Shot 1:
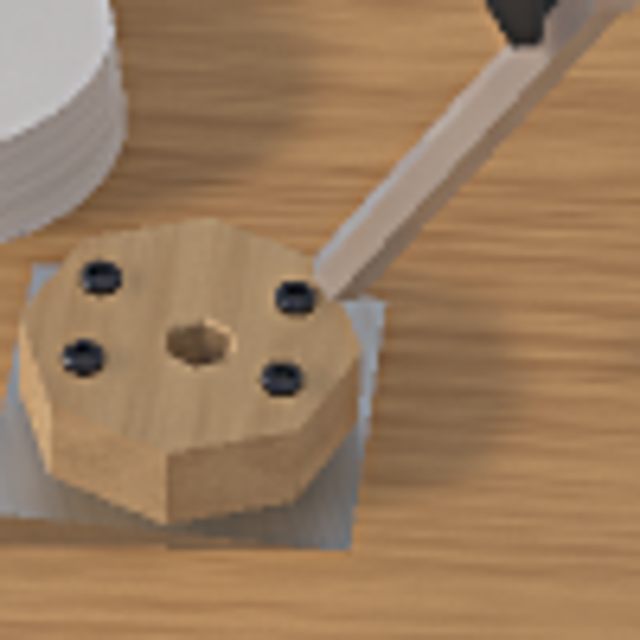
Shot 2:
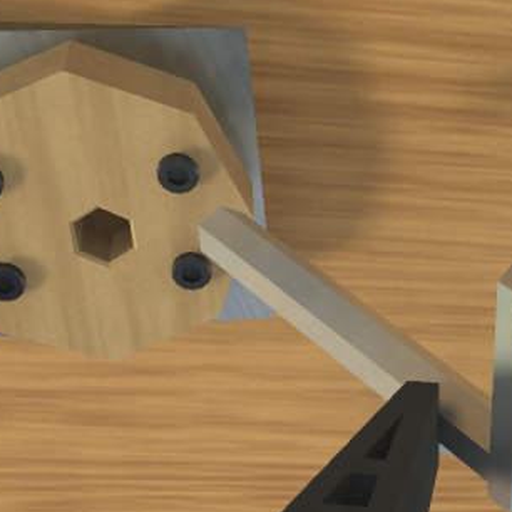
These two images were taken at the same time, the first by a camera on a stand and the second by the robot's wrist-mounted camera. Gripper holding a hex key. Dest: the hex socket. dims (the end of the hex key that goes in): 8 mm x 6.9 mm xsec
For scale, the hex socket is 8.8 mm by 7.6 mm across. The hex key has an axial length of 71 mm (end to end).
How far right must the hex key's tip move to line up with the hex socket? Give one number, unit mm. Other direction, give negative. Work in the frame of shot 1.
-17
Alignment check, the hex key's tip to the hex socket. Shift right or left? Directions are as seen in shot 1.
left
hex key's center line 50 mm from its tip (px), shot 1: (542,51)
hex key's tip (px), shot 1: (334,281)
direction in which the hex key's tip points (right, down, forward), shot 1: [-0.53, 0.55, 0.64]
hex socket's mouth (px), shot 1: (199,342)
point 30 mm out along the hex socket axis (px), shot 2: (86,340)
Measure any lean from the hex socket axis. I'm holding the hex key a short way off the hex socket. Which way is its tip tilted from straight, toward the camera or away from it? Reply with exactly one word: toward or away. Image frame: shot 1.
away
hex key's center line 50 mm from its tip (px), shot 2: (432,394)
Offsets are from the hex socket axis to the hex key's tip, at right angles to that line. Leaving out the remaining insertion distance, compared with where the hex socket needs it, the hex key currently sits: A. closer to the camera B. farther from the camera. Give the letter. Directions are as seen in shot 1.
B
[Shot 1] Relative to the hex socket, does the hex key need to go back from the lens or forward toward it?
Forward toward the lens, 3 mm.
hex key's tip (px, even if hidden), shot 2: (220,230)
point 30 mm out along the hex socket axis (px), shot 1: (205,169)
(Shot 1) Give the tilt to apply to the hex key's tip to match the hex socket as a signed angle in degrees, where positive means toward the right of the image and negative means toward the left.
+29°
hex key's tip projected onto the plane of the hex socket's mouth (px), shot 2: (220,202)
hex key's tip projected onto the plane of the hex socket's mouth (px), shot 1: (330,333)
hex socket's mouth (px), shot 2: (103,236)
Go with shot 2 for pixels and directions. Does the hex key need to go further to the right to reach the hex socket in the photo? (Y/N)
N
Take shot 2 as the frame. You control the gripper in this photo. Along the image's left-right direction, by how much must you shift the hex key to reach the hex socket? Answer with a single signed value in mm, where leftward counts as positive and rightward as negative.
+16 mm
